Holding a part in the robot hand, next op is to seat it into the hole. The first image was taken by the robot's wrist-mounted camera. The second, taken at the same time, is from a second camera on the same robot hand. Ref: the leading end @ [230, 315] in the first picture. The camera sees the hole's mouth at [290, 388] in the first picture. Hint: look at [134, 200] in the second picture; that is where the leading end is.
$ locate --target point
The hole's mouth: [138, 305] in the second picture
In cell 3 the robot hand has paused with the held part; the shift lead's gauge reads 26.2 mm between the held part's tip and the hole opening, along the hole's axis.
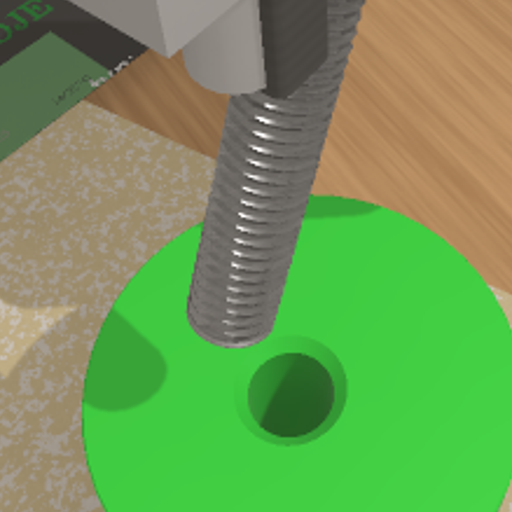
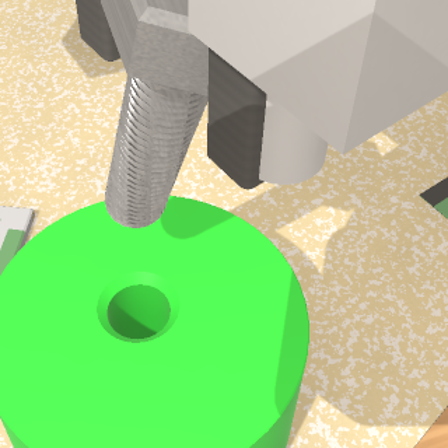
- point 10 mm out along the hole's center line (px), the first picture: [287, 359]
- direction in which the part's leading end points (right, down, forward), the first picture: [-0.23, 0.83, 0.51]
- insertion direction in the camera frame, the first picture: [0.00, 0.67, 0.74]
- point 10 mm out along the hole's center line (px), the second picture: [135, 278]
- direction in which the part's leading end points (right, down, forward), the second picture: [-0.19, 0.41, 0.89]
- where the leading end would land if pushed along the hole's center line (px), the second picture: [142, 278]
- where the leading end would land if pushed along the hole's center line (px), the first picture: [245, 398]
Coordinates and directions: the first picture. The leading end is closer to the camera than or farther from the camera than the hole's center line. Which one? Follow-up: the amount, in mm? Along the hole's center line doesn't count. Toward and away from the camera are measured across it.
0 mm
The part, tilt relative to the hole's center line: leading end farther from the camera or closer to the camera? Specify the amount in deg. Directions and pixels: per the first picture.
closer, 13°
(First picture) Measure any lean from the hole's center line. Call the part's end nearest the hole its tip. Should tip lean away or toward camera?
away
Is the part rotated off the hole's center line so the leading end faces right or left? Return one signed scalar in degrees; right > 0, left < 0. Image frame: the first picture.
-16
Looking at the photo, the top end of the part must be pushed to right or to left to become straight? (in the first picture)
left
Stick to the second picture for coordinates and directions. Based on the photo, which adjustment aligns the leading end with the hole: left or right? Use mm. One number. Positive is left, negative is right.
1
